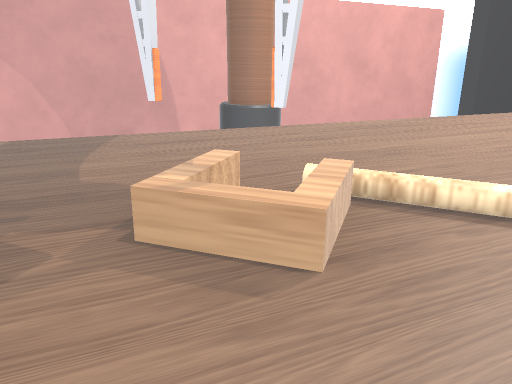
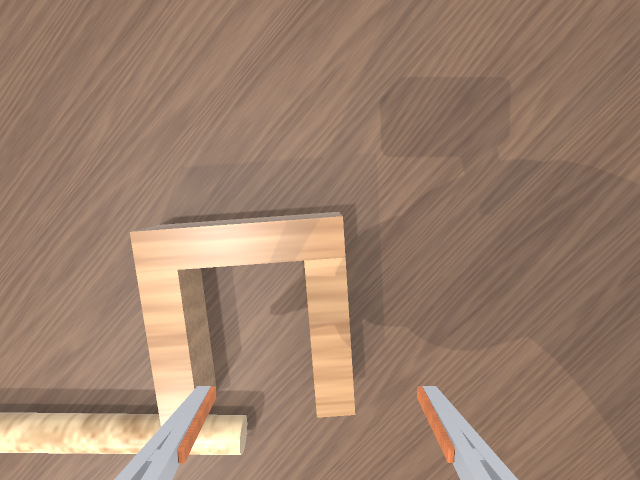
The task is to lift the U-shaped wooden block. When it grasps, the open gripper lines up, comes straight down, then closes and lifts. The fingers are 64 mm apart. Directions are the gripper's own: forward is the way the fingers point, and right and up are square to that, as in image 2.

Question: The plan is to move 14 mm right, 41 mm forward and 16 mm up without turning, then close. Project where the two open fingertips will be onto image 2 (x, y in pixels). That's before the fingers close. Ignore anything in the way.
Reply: (274, 300) and (422, 300)

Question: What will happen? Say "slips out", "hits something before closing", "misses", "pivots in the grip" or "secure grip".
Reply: secure grip

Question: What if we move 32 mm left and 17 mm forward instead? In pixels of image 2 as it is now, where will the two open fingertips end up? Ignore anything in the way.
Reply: (143, 364) and (317, 364)
